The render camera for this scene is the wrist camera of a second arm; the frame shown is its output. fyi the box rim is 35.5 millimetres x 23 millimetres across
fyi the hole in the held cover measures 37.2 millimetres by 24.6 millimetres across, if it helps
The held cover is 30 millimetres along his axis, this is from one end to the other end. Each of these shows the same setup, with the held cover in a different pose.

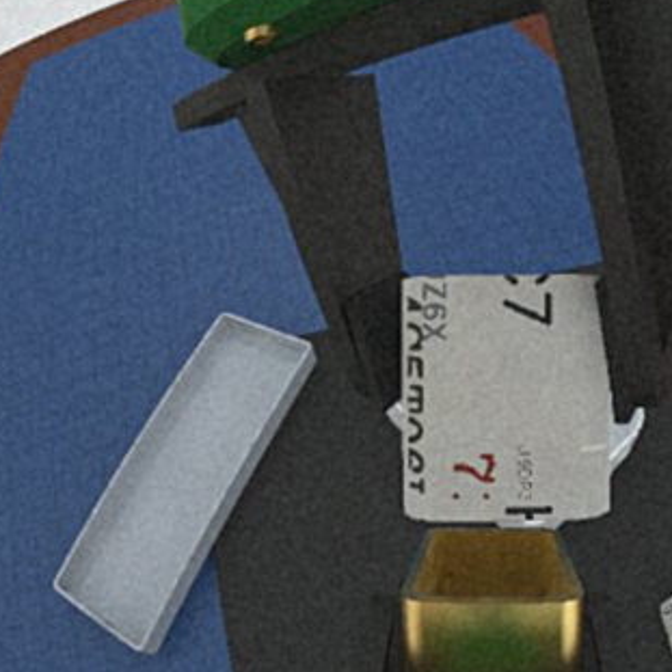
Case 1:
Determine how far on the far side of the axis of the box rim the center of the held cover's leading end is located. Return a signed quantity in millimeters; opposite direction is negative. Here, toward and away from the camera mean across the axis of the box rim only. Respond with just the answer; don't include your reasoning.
5.5
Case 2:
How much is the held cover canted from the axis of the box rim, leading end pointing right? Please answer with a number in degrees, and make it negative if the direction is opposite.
1
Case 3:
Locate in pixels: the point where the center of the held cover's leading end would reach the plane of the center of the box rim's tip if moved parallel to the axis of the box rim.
(503, 548)

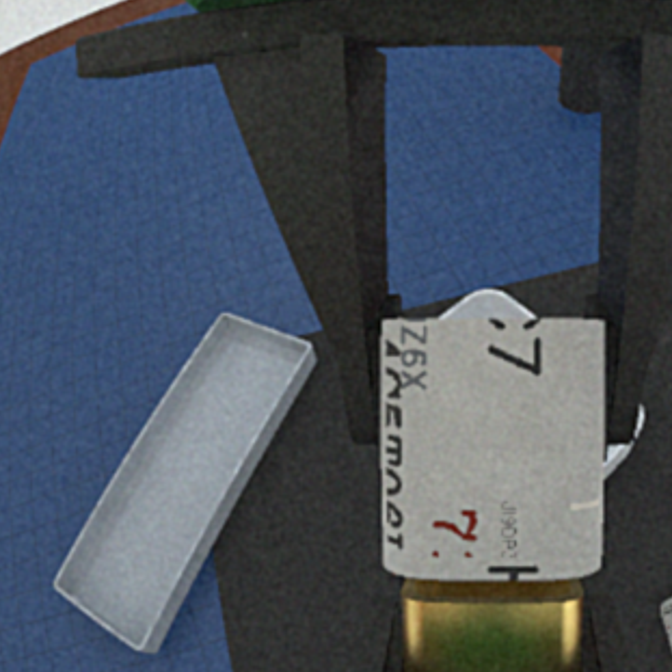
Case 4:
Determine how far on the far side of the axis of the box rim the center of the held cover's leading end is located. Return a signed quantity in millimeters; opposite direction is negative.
0.0
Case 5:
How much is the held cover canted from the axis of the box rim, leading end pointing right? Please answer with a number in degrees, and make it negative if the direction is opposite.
0
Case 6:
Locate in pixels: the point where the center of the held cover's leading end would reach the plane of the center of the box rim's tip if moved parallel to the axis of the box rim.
(492, 558)

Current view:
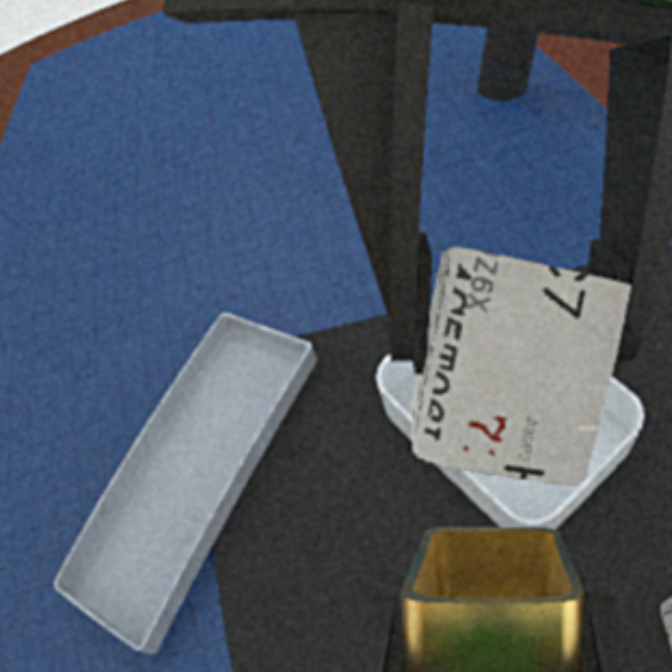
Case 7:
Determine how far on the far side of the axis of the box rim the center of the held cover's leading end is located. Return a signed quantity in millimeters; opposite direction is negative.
17.5
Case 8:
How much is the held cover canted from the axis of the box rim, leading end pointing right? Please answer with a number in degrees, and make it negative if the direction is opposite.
-12
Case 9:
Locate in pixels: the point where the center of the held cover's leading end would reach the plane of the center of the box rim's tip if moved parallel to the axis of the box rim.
(488, 528)

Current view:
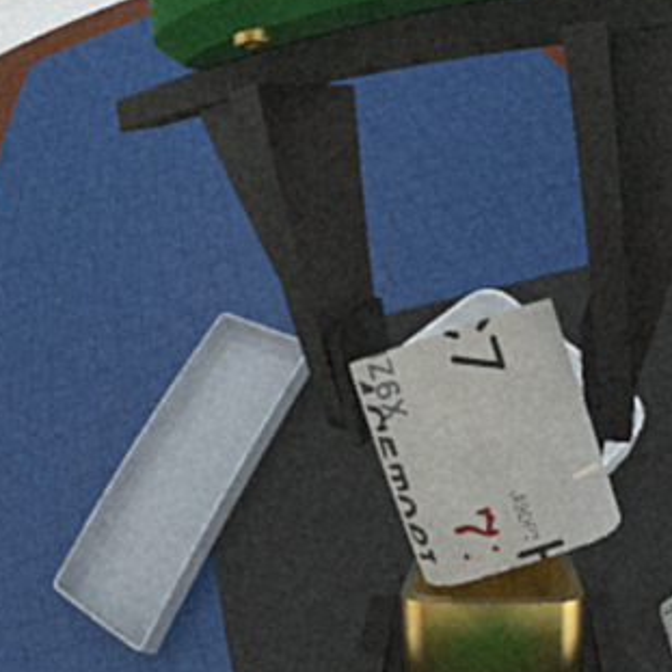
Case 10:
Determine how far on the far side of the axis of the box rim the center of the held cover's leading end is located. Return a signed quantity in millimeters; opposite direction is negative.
4.9
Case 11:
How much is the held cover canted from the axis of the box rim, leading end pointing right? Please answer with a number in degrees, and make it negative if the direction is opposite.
18
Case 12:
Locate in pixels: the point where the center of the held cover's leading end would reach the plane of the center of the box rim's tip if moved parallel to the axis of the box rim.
(517, 549)

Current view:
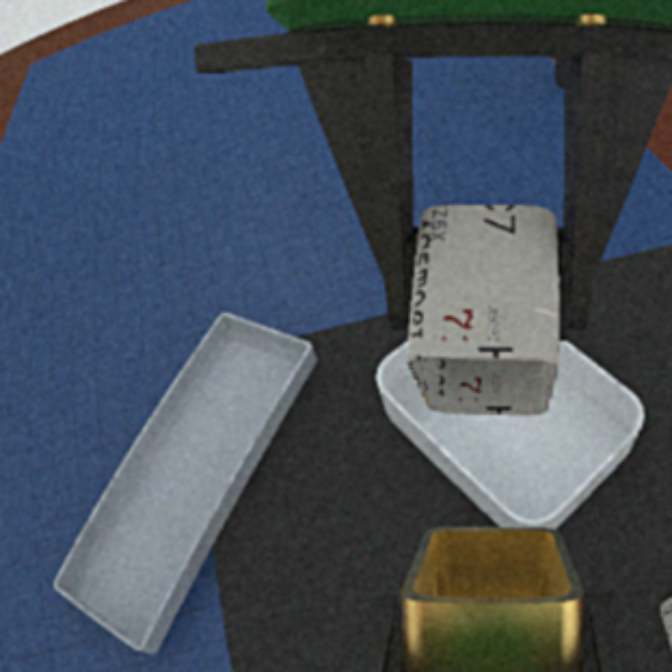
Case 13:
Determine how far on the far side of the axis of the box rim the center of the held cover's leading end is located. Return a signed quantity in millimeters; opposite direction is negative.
32.6
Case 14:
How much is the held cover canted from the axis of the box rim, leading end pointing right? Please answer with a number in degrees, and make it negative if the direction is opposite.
-2
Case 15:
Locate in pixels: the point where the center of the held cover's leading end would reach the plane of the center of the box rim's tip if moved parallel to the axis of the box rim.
(485, 508)

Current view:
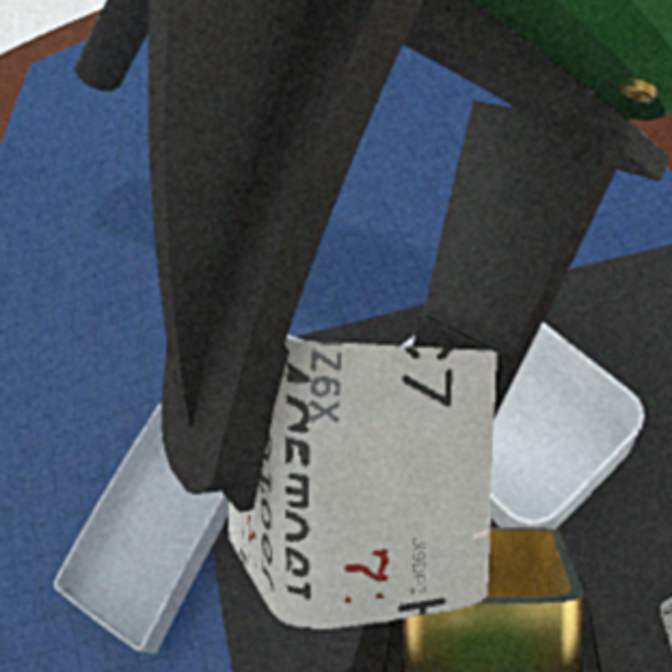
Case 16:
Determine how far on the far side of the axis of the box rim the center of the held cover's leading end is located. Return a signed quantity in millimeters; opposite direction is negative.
-5.0
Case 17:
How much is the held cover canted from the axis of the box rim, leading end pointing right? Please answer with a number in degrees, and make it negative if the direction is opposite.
-2
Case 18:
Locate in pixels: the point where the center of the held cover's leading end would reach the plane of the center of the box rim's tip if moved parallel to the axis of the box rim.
(342, 570)

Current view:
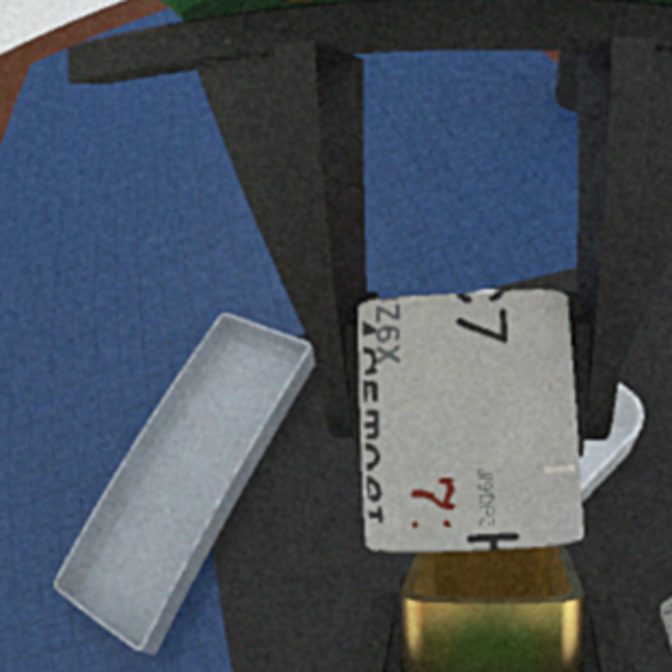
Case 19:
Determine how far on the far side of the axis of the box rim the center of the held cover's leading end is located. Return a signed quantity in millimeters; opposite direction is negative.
0.1
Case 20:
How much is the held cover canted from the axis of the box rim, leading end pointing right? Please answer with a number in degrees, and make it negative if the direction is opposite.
3
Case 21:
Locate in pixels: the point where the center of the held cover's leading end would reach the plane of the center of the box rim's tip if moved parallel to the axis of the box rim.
(477, 558)

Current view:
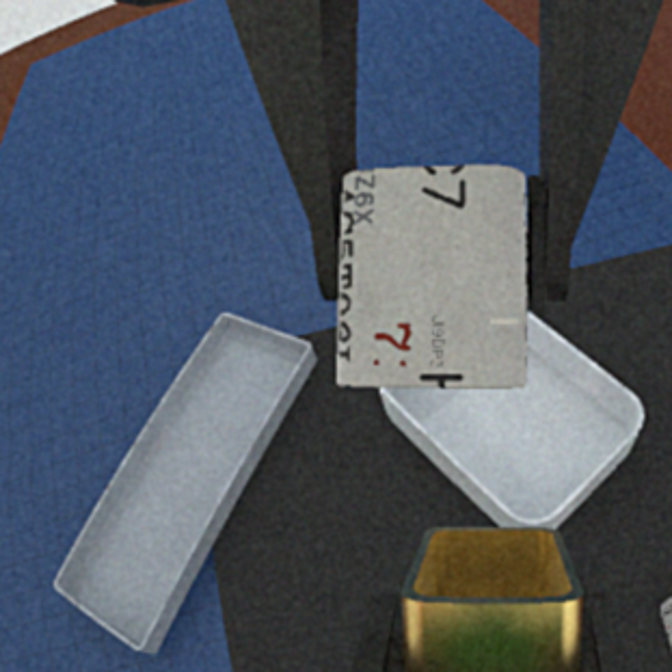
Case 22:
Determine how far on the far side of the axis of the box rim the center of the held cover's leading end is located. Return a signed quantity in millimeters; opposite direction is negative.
12.7
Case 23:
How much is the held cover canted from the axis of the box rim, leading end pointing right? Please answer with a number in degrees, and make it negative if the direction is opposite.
0
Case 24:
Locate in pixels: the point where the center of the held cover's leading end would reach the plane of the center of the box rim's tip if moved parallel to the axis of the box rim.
(445, 535)
